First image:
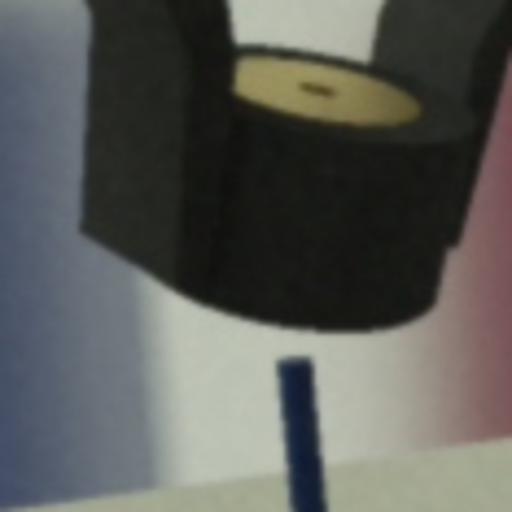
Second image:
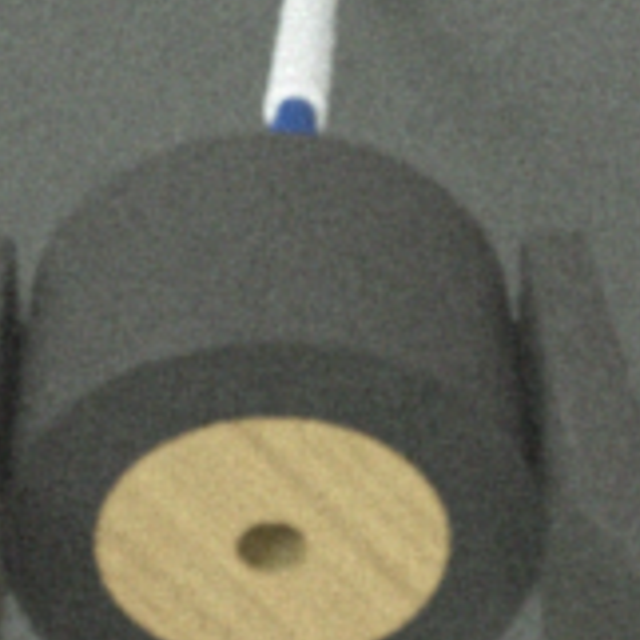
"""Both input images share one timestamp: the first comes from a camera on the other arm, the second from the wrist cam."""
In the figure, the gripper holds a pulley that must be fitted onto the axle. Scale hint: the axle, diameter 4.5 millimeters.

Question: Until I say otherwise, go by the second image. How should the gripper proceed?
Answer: Tilt the pulley's back end 6° left and 18° towards the camera, pivoting on its leading end. Then push it straight on.
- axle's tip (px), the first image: [294, 359]
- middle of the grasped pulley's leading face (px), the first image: [286, 273]
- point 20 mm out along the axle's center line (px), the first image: [277, 189]
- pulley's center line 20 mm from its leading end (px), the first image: [316, 106]
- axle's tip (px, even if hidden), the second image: [275, 265]
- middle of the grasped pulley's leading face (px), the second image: [269, 318]
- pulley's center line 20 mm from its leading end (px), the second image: [271, 525]
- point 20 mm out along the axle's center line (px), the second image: [260, 375]
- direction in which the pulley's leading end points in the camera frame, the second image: [0.00, -0.55, 0.83]
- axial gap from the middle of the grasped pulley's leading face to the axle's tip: 10.2 mm
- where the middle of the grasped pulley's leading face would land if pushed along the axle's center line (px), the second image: [276, 266]
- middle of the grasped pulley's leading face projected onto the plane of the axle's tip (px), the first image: [295, 359]
